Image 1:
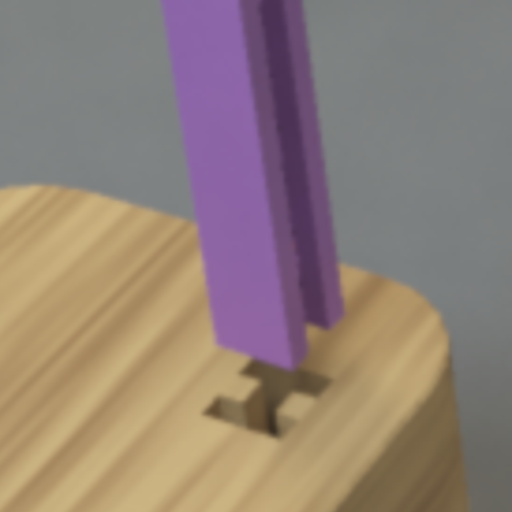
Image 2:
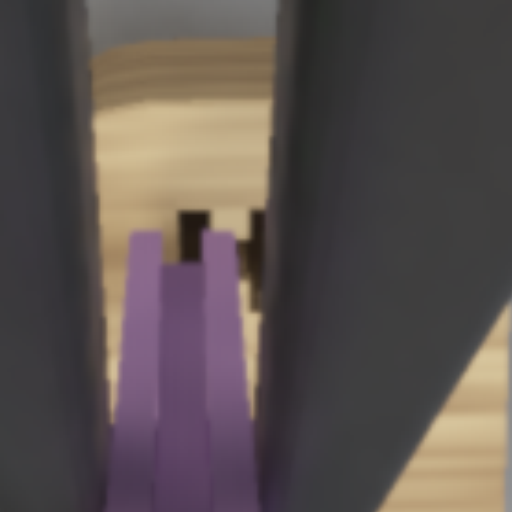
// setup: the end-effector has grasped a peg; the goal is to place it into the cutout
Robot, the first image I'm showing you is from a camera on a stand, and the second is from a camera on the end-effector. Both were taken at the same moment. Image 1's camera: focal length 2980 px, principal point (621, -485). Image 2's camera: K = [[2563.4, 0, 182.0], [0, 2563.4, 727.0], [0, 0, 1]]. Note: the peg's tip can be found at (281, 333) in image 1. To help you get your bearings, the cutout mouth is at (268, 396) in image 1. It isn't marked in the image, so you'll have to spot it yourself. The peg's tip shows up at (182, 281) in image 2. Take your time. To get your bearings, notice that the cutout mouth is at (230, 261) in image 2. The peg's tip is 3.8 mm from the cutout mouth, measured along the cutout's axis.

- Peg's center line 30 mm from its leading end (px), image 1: (240, 55)
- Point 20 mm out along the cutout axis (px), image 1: (240, 214)
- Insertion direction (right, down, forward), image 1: [0.07, 0.91, 0.41]
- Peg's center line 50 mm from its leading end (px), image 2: (182, 463)
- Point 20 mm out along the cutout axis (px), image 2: (235, 320)
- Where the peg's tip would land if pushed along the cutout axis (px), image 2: (182, 270)
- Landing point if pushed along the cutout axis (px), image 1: (286, 367)
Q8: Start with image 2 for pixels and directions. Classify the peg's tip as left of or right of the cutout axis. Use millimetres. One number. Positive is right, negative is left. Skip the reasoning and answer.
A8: -4.0
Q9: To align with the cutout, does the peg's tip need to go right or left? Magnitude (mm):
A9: Right, 4.0 mm
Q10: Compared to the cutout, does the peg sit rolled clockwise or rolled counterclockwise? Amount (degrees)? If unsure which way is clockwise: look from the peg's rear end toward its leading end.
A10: Clockwise, 1 degree
